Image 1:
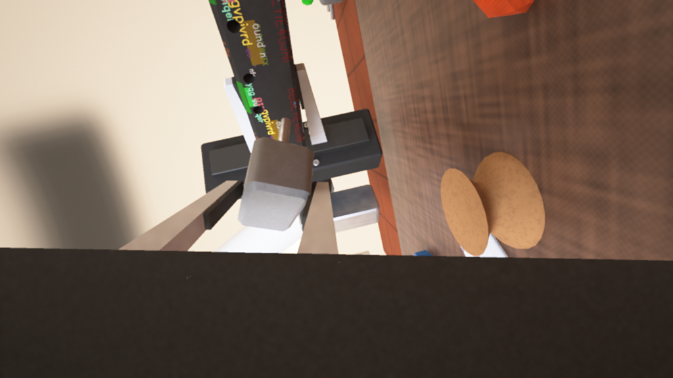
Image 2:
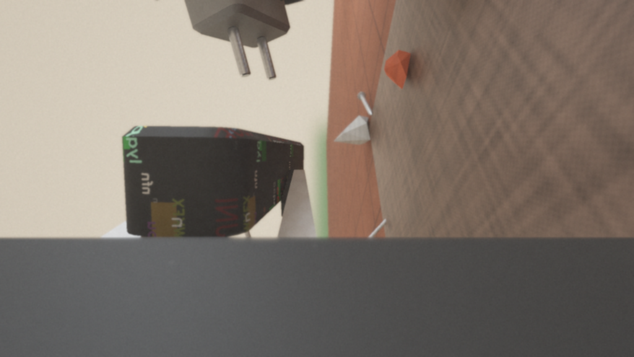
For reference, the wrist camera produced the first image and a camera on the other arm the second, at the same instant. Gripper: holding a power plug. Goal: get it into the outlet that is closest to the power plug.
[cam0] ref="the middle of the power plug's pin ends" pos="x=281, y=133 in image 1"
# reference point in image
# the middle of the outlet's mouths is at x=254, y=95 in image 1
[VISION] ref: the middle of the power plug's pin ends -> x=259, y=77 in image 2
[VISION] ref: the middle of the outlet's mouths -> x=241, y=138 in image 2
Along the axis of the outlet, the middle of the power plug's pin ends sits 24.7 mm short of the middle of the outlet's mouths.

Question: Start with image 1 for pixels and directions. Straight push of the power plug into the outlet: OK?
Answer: Not yet. Swing the power plug's back end 15° right and 5° toward the camera, pivoting on its tip. Roll it 21° counterclockwise, as seen from its back end. Shift the power plug 9.6 mm left and 3.2 mm toward the camera. Then push it straight in.

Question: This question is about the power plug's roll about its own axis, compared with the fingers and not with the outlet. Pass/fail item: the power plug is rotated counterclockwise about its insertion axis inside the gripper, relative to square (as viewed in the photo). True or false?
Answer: False

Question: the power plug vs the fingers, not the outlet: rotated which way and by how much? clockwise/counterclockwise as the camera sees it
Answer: clockwise, 21°

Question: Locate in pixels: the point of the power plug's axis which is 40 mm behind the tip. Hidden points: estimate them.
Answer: x=270, y=213

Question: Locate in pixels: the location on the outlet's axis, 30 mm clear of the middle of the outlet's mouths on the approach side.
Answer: x=260, y=140

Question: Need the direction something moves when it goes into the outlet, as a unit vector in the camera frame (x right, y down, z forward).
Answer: [-0.24, -0.81, 0.53]

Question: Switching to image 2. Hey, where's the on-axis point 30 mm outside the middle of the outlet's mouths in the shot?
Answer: x=240, y=66

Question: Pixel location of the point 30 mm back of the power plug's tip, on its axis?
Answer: x=238, y=1

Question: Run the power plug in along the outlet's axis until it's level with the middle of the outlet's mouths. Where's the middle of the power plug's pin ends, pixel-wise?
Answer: x=260, y=138

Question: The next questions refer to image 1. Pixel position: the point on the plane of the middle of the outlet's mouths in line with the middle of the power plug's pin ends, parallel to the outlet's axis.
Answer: x=274, y=98

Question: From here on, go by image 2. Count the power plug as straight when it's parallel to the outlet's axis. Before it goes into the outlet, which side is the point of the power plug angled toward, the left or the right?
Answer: It's angled toward the right.

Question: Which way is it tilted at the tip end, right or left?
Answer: right
